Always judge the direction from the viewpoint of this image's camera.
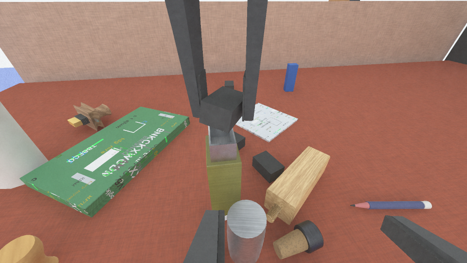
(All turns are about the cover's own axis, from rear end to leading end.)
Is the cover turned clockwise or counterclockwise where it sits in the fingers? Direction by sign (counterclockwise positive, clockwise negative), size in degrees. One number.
-14

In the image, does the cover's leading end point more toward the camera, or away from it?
away
